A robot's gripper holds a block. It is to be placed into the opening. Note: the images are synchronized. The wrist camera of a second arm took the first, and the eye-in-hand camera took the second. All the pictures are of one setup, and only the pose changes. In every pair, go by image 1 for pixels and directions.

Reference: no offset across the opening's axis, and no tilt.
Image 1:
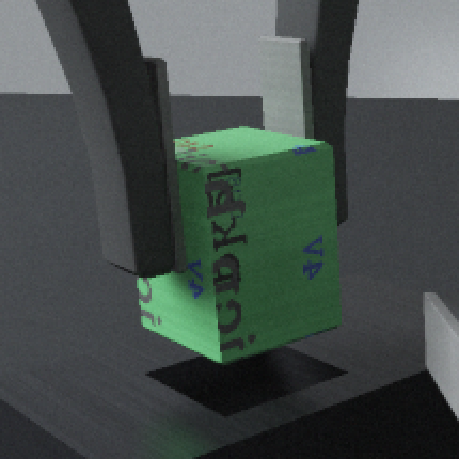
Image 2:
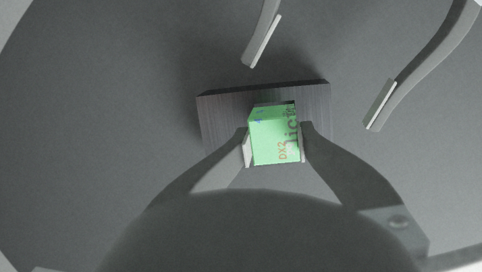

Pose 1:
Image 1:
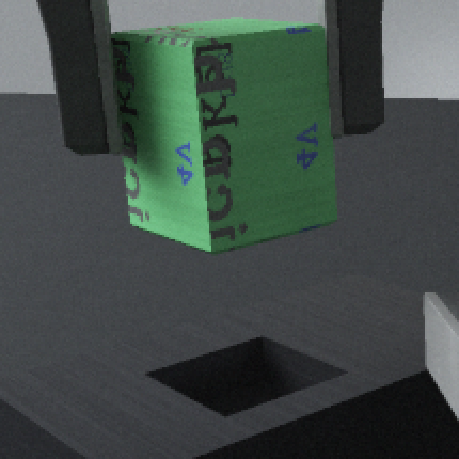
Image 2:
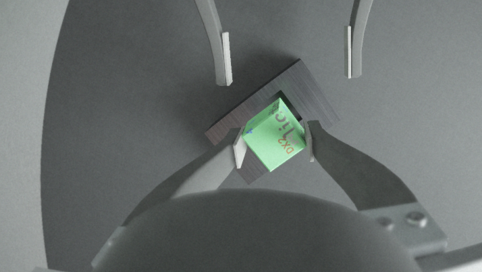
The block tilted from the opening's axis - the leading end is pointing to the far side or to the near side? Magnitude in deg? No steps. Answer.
0°

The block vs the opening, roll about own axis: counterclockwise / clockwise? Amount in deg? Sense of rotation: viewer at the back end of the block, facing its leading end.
0°
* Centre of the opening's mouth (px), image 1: (245, 373)

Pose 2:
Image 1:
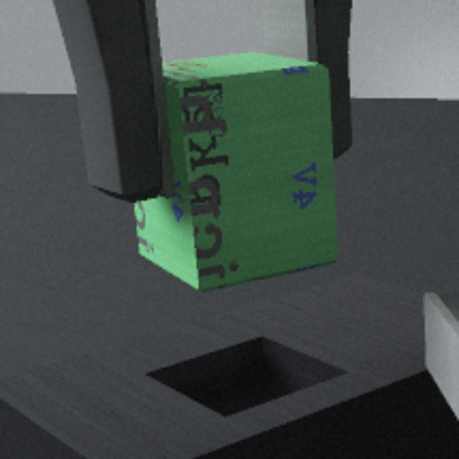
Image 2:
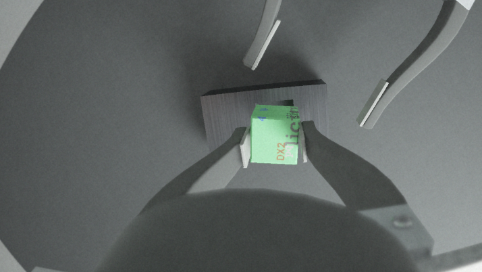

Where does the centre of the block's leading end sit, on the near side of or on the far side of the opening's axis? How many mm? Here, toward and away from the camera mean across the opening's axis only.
Near side, 2.1 mm

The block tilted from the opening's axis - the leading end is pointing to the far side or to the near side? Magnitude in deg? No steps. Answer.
0°

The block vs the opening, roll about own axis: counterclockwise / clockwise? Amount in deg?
Clockwise, 9°
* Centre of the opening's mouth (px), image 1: (245, 373)
